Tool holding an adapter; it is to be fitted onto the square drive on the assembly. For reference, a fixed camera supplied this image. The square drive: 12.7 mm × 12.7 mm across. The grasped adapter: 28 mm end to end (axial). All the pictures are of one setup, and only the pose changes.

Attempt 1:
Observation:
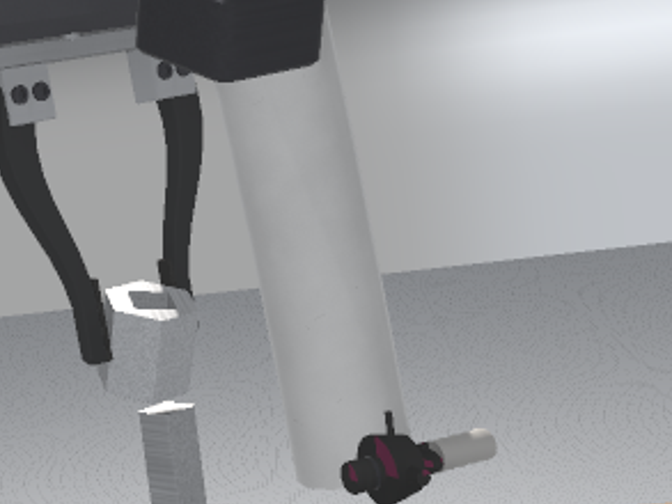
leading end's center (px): [142, 381]

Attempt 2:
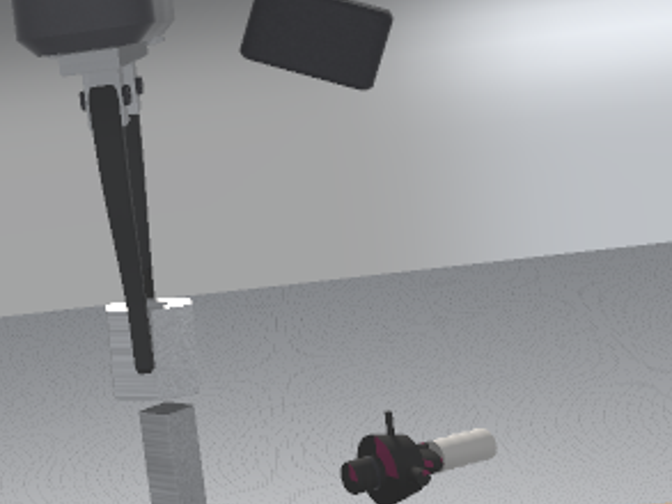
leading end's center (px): [155, 392]

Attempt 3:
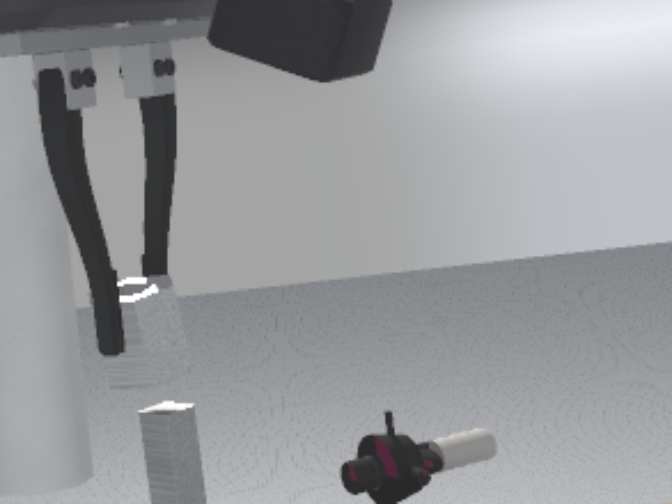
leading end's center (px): [150, 373]
